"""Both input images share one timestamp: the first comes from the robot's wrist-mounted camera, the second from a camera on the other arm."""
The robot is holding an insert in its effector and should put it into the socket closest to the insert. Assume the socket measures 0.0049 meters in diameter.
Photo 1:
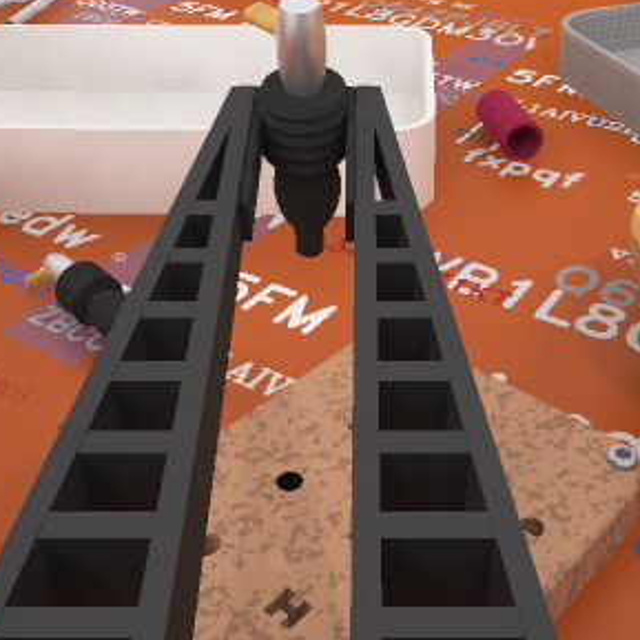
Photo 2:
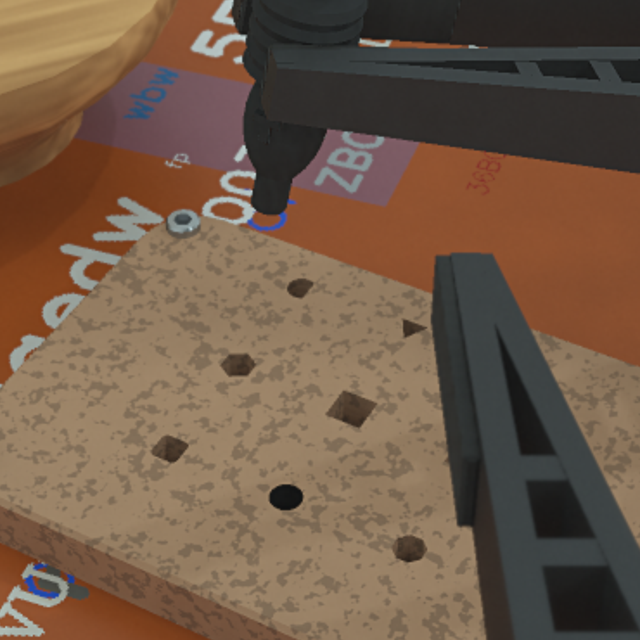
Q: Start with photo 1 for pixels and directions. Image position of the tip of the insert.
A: (310, 248)
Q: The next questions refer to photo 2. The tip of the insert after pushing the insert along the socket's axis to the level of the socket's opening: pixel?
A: (281, 468)
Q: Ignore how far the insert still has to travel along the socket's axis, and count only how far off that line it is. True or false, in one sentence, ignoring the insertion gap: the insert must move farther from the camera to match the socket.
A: False, it must not move farther from the camera.
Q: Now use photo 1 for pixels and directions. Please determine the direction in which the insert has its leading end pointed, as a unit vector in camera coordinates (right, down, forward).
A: [0.00, 0.80, 0.60]
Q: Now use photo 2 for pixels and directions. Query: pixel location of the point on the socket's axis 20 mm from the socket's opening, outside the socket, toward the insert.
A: (281, 399)
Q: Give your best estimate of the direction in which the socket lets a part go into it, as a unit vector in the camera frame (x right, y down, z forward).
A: [0.04, 0.71, 0.70]
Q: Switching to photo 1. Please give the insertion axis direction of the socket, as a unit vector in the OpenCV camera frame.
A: [0.01, 0.91, 0.42]
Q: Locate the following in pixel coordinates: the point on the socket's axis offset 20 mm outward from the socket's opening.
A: (284, 393)
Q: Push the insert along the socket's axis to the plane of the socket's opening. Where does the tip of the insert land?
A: (319, 482)
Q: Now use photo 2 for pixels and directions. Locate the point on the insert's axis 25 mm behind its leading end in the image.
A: (303, 33)
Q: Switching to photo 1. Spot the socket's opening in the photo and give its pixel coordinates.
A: (289, 481)
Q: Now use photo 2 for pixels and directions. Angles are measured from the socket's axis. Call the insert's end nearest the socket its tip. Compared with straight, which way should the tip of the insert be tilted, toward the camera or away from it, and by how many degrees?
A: Away from the camera, 3°
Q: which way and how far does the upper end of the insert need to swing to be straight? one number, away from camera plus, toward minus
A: -3°
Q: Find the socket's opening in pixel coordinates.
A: (286, 497)
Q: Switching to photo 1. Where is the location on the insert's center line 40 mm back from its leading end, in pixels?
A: (301, 34)
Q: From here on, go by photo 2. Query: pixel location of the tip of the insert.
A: (268, 204)
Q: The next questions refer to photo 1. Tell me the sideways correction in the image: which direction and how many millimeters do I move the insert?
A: Left, 5.4 mm
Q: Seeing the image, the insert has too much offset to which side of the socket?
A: The right
